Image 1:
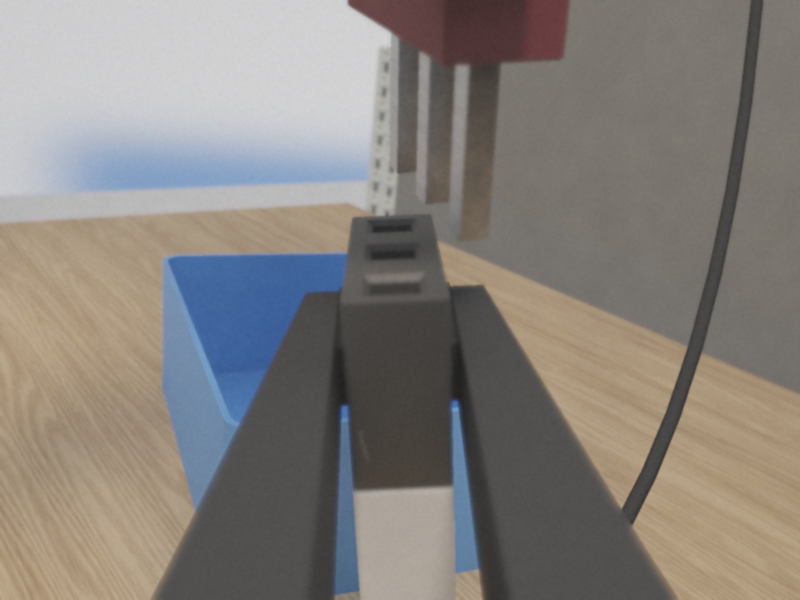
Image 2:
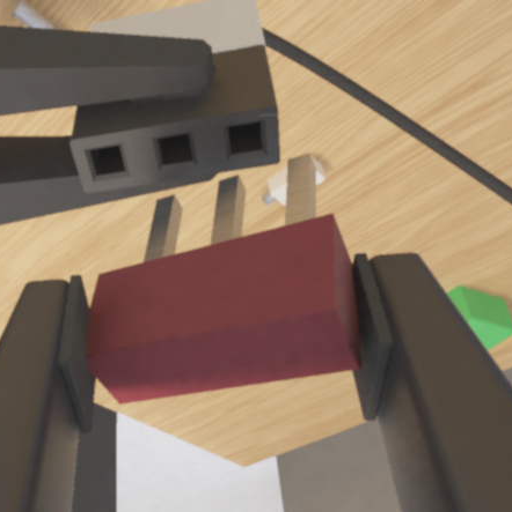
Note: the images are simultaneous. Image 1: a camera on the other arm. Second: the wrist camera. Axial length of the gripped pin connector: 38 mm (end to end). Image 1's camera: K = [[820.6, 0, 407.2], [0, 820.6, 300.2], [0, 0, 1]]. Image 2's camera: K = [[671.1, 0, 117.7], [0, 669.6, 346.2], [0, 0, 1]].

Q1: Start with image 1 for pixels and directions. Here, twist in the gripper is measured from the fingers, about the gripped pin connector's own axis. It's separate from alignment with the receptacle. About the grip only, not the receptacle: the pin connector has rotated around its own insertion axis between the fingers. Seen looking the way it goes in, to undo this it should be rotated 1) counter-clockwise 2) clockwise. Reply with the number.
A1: 2
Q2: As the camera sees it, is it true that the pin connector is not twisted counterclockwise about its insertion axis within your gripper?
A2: No
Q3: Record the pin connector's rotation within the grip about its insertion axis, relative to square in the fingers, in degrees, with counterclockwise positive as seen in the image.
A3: +21°
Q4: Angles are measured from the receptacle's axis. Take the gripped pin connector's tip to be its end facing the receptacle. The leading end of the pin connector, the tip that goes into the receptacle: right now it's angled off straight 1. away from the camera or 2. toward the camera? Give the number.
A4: 1
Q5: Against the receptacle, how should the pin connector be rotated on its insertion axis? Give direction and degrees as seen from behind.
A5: Clockwise 16°
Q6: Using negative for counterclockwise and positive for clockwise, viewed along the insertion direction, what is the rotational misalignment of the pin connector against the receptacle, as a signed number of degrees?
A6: -16°
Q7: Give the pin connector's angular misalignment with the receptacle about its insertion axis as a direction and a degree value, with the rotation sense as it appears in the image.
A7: anticlockwise 16 deg
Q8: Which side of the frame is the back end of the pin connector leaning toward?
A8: Right
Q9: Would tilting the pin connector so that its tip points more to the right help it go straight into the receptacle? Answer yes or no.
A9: yes
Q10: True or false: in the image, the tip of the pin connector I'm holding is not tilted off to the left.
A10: False
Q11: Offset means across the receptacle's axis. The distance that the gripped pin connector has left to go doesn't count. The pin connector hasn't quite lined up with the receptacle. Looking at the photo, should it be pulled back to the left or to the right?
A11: It should be pulled back to the left.
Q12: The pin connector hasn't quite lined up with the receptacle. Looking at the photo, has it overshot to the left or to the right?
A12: It has overshot to the right.
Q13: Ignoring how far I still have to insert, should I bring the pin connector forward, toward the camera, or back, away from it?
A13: I should bring it forward.
